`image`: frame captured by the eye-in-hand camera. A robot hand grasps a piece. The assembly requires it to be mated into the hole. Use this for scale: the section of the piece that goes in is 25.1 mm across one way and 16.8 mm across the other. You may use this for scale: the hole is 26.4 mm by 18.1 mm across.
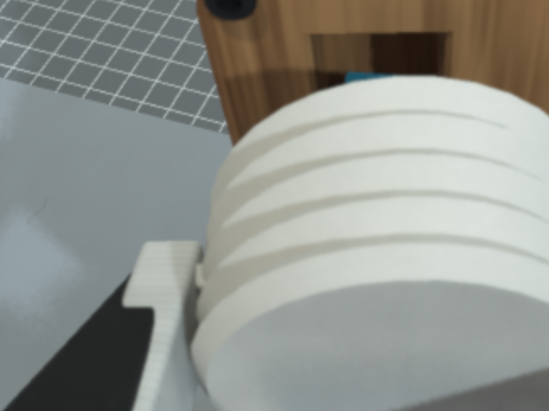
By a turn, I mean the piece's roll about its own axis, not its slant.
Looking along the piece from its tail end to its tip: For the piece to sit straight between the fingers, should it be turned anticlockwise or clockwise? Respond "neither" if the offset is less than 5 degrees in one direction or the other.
anticlockwise
